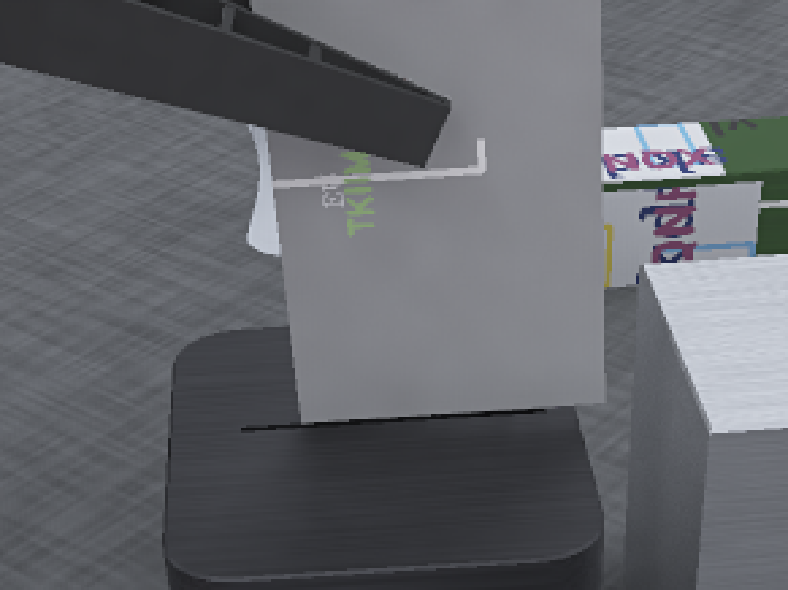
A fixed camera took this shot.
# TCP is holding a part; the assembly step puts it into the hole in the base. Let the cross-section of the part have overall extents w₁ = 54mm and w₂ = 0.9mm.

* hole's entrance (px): [393, 419]
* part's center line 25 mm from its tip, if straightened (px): [450, 286]

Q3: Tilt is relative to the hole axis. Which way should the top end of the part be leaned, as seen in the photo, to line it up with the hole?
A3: Right

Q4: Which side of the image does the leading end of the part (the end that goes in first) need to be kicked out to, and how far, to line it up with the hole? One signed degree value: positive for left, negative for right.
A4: 2.3°
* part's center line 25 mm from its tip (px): [444, 283]
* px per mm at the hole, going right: 5.6
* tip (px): [452, 413]
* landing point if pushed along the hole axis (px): [452, 419]
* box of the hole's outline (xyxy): [245, 408, 542, 431]

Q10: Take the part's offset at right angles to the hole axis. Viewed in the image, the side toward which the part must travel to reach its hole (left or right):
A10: Left
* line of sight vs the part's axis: 61.0 degrees

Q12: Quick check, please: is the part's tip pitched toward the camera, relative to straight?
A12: Yes

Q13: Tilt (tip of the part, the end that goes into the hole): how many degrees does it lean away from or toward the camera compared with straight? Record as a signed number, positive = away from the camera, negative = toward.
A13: -2.6°
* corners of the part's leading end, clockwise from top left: [309, 421], [596, 402], [596, 404], [309, 423]
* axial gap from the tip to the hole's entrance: 1.3 mm
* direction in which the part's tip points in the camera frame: [0.07, 0.80, 0.59]

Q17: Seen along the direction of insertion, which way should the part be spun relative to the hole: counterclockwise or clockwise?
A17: It should be spun counterclockwise.

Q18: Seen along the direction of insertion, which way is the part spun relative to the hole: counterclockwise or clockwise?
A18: It's spun clockwise.
